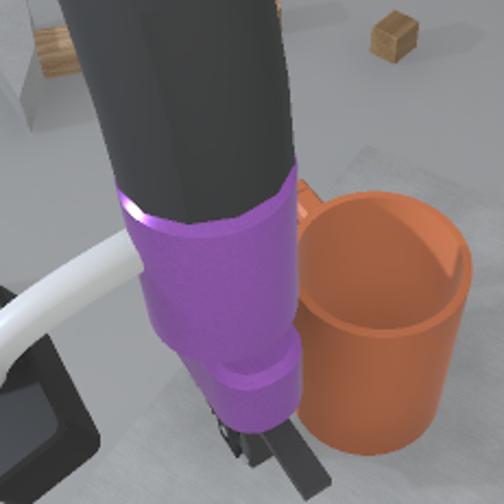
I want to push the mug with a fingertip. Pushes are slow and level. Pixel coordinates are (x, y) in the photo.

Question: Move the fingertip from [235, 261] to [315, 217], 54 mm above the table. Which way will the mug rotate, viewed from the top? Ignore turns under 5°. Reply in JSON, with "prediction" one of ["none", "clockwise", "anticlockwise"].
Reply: {"prediction": "clockwise"}
